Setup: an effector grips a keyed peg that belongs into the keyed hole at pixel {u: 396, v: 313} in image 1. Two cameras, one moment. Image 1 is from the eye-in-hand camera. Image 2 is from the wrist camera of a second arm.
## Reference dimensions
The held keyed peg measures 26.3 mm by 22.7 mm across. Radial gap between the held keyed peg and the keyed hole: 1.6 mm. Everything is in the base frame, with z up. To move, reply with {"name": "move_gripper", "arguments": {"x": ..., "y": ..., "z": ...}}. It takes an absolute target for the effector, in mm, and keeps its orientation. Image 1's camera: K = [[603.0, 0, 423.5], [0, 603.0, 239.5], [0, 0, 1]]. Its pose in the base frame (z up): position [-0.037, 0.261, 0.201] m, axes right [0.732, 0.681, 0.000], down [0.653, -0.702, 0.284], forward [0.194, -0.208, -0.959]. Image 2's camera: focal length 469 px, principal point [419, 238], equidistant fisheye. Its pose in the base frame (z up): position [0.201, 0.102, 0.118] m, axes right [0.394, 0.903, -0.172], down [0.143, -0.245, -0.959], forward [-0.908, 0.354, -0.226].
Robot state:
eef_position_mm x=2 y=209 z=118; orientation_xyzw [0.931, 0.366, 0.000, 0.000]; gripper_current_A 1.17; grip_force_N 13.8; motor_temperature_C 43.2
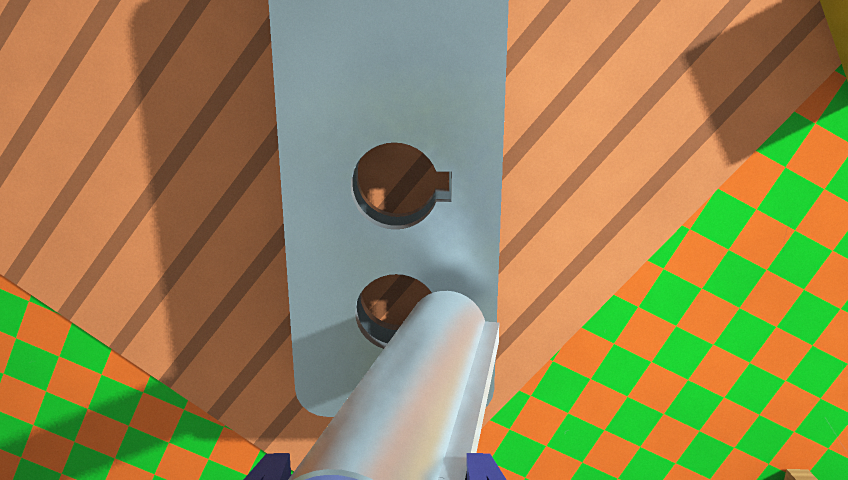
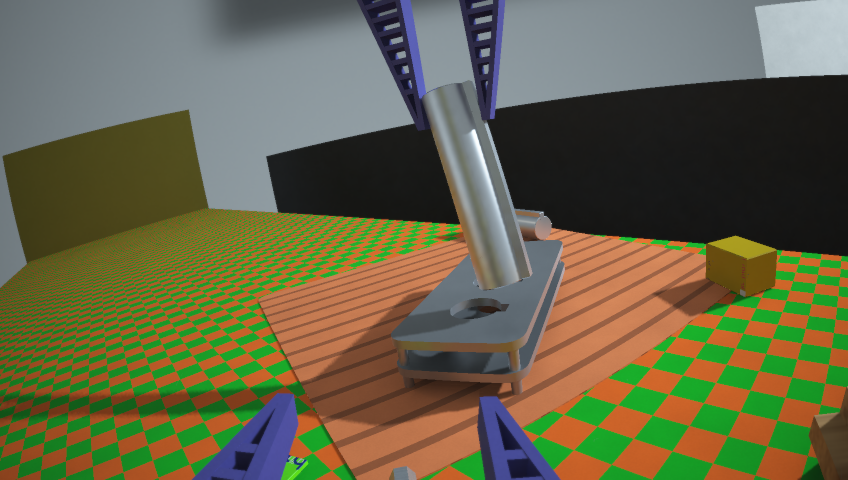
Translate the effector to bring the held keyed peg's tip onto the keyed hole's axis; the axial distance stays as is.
{"name": "move_gripper", "arguments": {"x": -9, "y": 198, "z": 118}}

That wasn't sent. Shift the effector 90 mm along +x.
{"name": "move_gripper", "arguments": {"x": 92, "y": 209, "z": 118}}

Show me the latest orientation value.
[0.931, 0.366, 0.000, 0.000]
